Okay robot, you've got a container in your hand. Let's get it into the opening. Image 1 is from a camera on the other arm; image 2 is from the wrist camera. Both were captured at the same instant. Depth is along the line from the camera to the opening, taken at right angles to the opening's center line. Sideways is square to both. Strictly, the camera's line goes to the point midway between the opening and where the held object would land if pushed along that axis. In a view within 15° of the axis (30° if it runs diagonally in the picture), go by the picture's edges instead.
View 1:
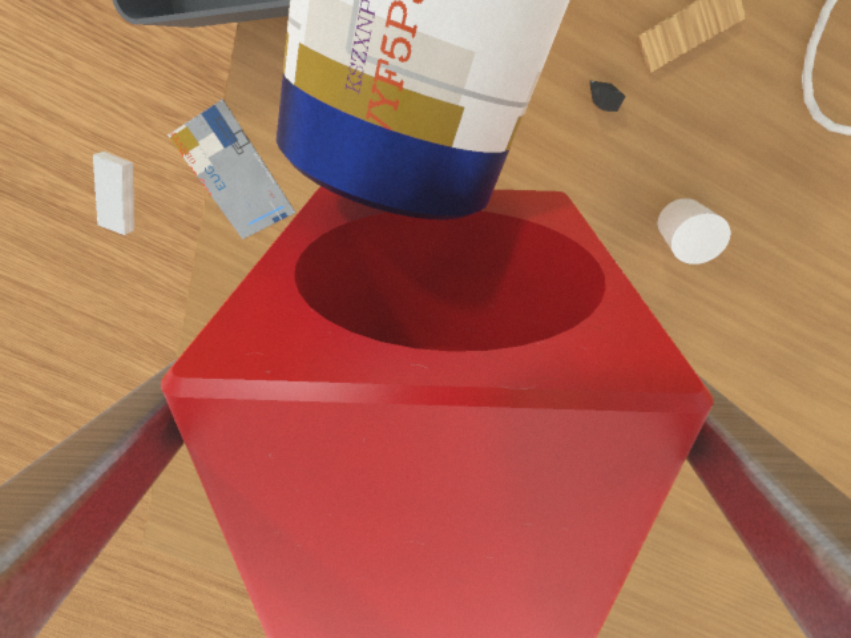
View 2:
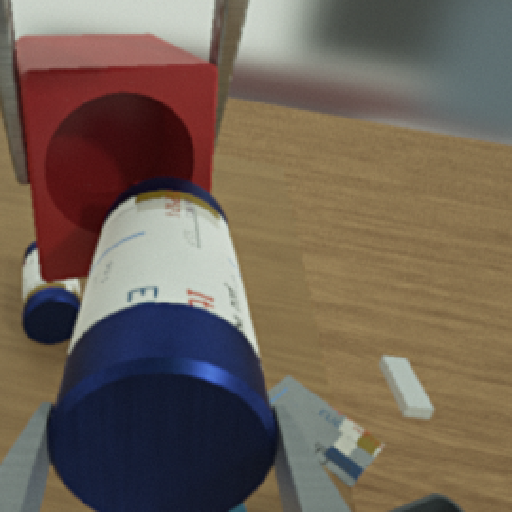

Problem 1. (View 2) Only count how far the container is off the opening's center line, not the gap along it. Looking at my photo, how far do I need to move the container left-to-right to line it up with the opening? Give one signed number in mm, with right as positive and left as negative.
-2 mm
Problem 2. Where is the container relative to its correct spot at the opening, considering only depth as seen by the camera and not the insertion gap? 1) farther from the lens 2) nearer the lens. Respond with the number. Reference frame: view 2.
1
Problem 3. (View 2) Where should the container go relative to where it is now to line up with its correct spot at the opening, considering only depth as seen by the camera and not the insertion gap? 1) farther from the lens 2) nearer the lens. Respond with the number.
2
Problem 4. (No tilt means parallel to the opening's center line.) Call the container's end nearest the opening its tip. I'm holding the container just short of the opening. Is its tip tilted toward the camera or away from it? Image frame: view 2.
Away from the camera.
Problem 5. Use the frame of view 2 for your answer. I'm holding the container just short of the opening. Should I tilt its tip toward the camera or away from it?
Toward the camera.
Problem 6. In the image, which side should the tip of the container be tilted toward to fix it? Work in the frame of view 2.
Left
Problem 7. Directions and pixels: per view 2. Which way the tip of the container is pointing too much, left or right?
It points too much to the right.
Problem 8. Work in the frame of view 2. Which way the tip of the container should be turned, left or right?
It should be turned to the left.
